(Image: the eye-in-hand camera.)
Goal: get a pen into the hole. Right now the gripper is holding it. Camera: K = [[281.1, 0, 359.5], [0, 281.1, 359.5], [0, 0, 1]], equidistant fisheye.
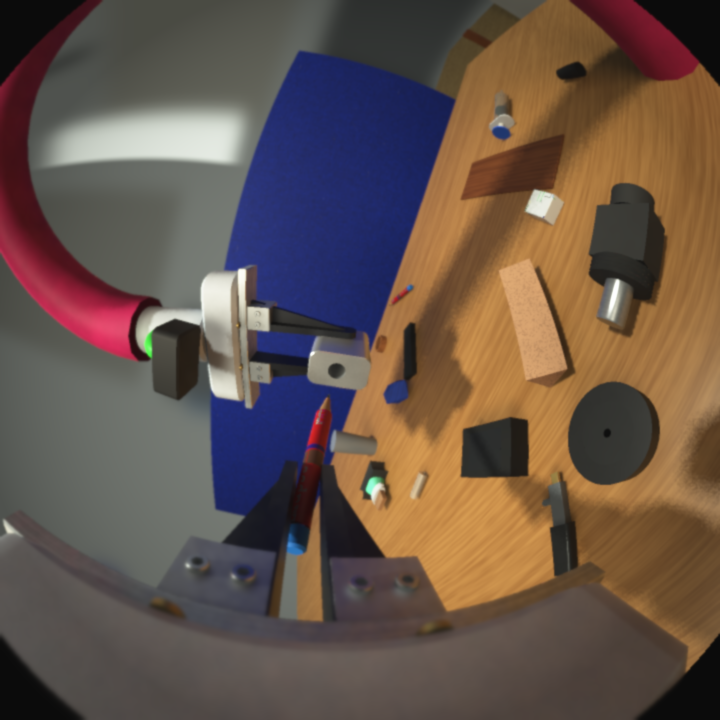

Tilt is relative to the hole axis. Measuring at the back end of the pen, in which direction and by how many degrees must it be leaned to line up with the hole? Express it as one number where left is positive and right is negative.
-4°
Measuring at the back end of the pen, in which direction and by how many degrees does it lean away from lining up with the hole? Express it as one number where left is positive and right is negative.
+4°
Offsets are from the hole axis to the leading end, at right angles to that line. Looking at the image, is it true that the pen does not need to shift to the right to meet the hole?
No
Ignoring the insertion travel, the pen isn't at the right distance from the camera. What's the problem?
It's too close to the camera.
